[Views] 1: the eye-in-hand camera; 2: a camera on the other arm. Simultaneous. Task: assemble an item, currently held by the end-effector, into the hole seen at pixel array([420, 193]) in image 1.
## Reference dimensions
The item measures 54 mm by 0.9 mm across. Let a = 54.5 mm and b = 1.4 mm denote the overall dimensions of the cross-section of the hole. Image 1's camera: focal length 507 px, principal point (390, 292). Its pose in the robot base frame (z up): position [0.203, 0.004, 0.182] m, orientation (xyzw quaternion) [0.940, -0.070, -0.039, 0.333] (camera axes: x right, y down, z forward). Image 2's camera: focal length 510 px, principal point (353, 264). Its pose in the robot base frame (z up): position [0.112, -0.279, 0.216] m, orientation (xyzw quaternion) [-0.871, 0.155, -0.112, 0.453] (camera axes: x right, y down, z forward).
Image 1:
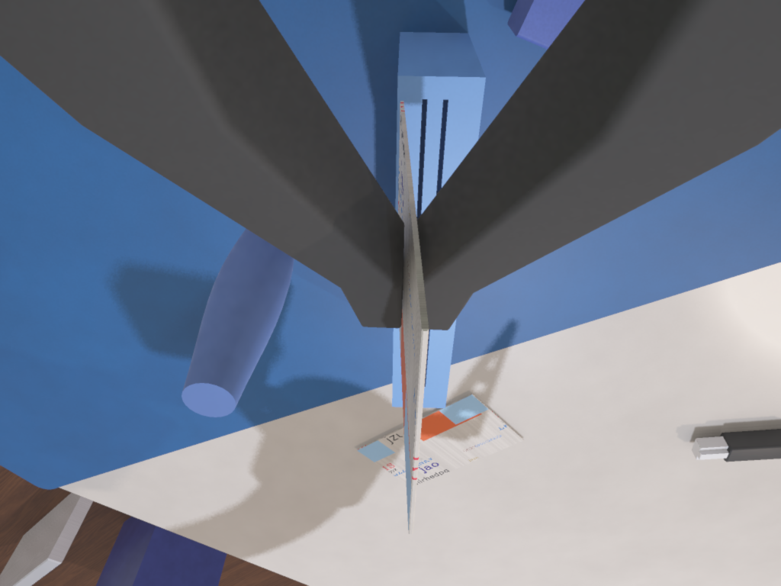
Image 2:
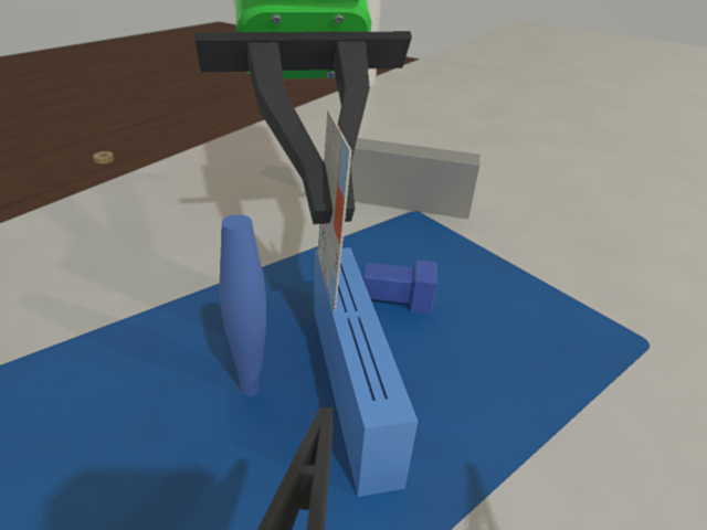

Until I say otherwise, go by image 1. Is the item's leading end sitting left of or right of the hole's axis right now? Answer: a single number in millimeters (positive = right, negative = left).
-5.9

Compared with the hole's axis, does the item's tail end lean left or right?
Right

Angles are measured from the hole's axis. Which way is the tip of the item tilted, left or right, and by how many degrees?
Left, 2.5 degrees
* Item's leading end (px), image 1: (399, 195)
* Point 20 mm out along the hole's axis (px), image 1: (421, 230)
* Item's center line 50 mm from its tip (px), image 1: (407, 306)
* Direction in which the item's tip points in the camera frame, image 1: [-0.02, -0.63, 0.78]
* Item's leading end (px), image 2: (325, 280)
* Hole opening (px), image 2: (336, 281)
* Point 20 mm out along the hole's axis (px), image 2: (337, 251)
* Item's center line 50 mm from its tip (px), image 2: (332, 198)
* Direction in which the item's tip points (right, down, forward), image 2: [-0.10, 0.83, 0.55]
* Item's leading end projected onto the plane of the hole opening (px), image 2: (325, 282)
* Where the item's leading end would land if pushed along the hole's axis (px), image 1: (399, 192)

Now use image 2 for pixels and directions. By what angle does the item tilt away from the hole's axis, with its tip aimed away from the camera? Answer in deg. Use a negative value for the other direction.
-0.6

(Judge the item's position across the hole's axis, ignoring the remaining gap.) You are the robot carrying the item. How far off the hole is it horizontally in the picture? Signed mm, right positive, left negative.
-5.8 mm
